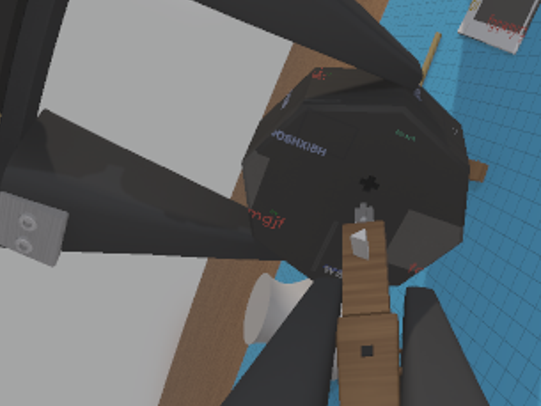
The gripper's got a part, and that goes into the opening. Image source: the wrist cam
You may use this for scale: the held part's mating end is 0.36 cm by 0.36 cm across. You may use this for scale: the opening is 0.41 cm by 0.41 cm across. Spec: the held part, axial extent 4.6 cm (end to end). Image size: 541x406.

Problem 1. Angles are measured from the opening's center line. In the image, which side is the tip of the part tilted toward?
Left

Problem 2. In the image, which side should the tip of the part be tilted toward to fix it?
Right

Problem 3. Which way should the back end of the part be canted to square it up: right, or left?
It should be canted left.

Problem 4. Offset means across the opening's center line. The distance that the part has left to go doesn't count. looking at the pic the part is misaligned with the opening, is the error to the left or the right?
to the left

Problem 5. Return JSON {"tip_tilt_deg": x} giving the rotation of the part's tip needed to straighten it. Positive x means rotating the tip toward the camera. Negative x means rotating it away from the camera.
{"tip_tilt_deg": -6.9}

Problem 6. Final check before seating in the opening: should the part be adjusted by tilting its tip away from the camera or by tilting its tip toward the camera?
It should be adjusted by tilting its tip 6.9° away from the camera.

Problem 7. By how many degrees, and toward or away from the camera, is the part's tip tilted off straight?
6.9 degrees, toward the camera.

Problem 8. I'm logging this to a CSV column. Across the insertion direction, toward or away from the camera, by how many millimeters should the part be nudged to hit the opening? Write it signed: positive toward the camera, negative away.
2.9

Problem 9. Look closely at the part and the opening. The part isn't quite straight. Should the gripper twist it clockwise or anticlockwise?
clockwise
